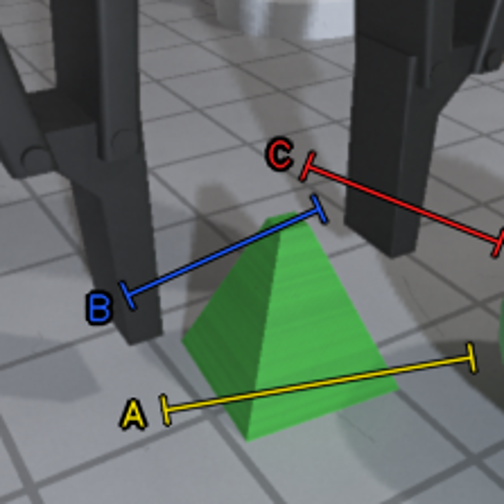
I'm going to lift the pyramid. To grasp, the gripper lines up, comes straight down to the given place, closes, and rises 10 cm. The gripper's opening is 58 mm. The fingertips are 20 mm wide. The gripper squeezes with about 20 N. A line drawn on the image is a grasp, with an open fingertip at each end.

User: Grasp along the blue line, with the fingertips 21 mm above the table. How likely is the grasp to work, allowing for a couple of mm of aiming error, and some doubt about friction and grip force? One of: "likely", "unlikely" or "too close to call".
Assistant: unlikely
